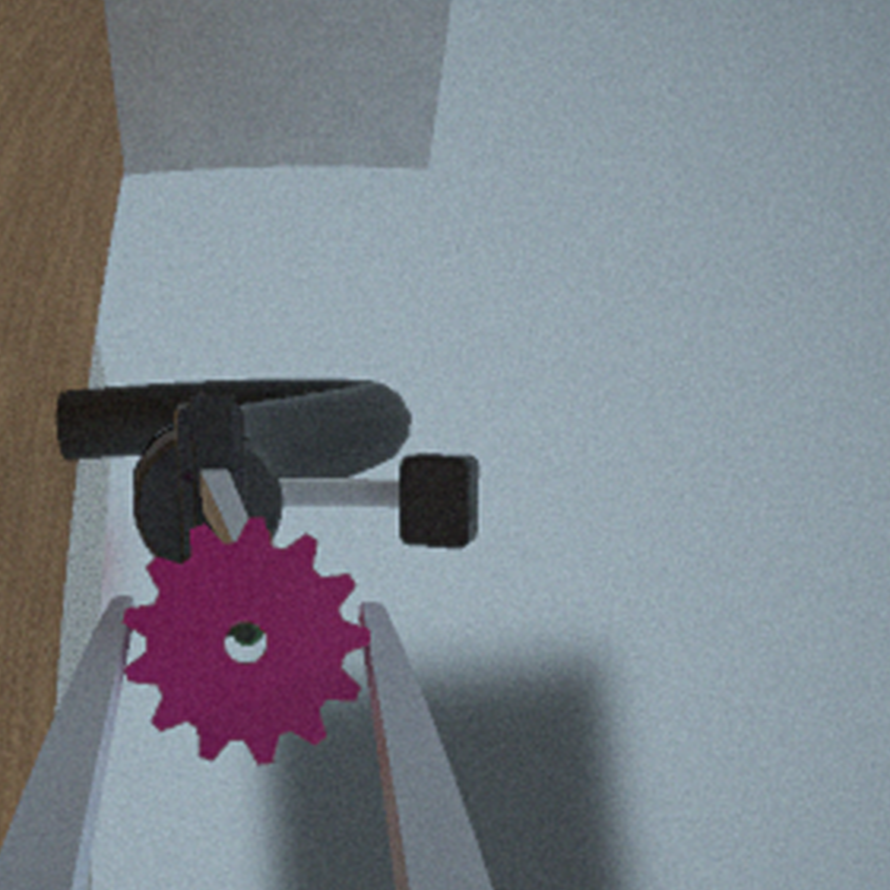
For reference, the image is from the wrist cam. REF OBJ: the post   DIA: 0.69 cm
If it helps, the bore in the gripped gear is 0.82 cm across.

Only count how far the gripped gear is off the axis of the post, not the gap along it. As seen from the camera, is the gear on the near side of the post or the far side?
near
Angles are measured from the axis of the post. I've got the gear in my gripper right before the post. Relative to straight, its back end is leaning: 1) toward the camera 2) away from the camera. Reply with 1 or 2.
1
